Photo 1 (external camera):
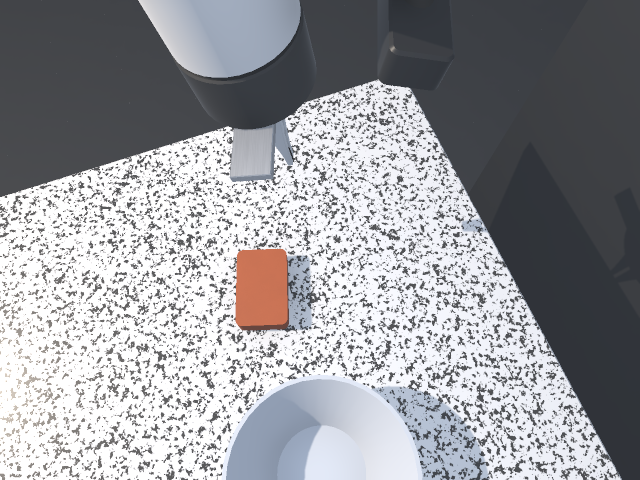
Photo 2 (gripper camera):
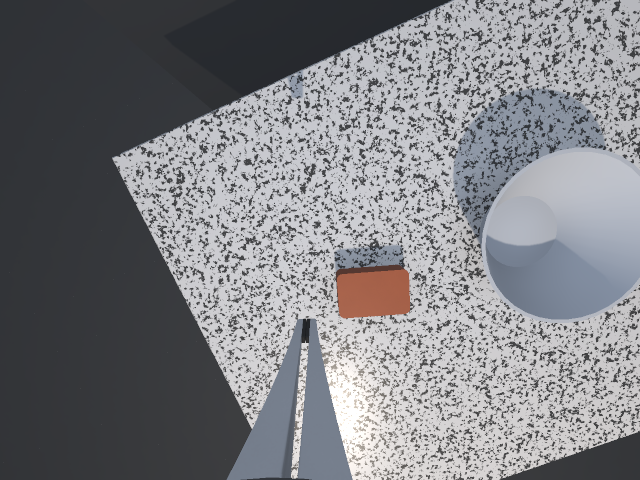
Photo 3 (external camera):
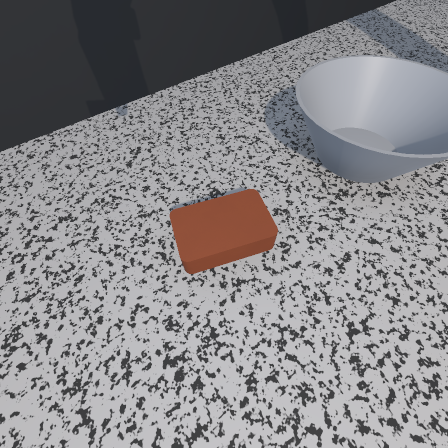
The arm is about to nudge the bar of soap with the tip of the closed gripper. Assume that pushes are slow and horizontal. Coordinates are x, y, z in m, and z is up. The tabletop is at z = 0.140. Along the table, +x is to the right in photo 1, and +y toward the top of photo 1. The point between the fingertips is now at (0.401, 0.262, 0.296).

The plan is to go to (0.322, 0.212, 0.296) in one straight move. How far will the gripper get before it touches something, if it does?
All the way
